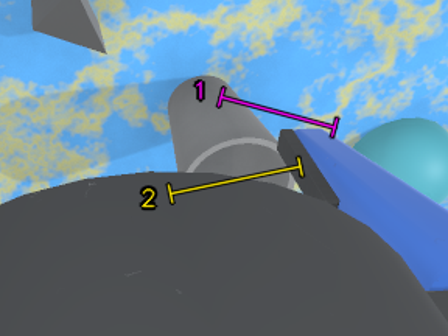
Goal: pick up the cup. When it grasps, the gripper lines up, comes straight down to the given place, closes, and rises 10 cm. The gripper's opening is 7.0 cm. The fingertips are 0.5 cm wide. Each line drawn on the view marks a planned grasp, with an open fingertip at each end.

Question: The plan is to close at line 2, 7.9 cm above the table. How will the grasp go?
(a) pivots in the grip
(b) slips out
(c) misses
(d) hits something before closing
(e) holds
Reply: e
